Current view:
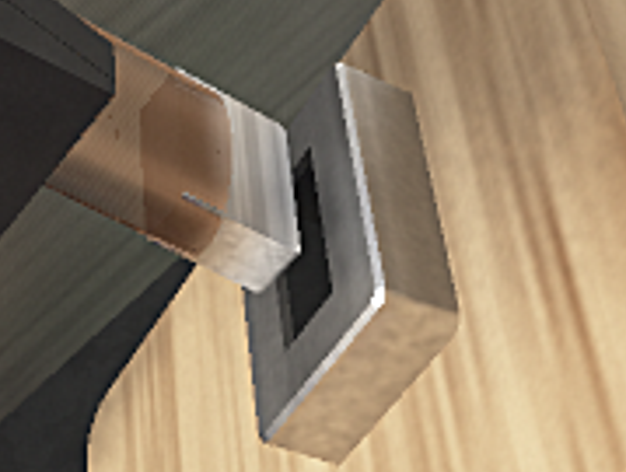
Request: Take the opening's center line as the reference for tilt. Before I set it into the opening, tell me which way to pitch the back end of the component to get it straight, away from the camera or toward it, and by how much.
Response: Away from the camera by 3.7°

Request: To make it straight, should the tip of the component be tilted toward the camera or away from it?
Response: The tip should be tilted 3.7° toward the camera.

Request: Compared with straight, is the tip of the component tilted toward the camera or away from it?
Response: The tip is tilted 3.7° away from the camera.

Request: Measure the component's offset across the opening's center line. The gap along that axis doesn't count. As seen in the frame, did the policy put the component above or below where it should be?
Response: Above

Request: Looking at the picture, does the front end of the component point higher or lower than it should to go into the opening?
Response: lower

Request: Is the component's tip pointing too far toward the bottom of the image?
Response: Yes
